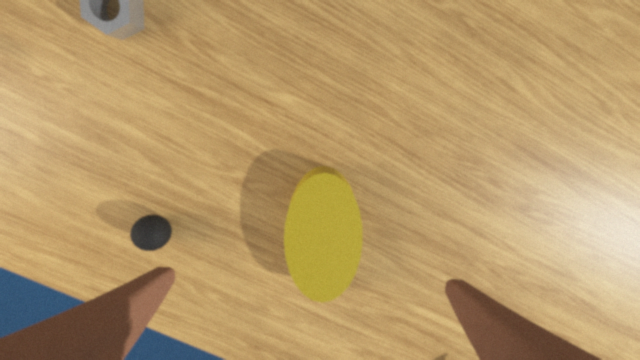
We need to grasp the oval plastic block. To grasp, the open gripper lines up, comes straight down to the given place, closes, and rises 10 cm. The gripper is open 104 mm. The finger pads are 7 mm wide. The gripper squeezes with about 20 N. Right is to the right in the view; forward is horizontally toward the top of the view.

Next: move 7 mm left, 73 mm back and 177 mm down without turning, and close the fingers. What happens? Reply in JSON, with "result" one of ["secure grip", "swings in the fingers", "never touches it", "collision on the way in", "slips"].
{"result": "secure grip"}

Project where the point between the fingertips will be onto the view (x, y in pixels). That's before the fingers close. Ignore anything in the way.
[309, 242]

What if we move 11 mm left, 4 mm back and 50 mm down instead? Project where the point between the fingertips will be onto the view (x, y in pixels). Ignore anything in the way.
[293, 233]

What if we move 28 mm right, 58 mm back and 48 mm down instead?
[360, 318]

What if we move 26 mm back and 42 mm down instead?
[313, 277]

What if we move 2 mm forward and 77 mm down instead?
[314, 206]
